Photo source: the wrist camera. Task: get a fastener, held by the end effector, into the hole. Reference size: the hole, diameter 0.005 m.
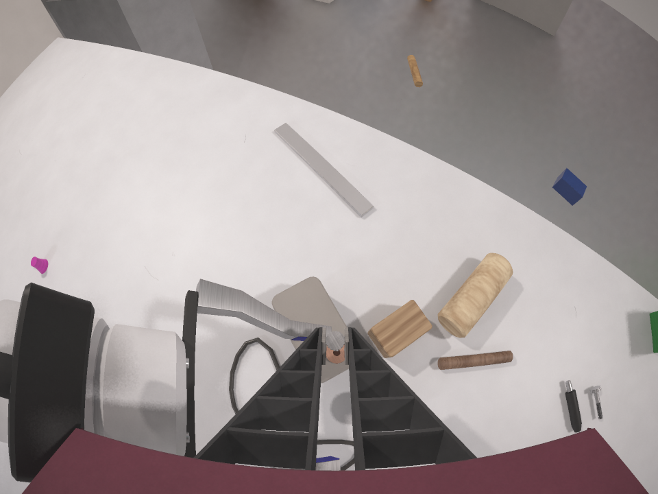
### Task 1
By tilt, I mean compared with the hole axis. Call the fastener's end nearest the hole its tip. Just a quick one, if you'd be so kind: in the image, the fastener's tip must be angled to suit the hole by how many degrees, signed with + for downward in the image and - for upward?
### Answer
-4°
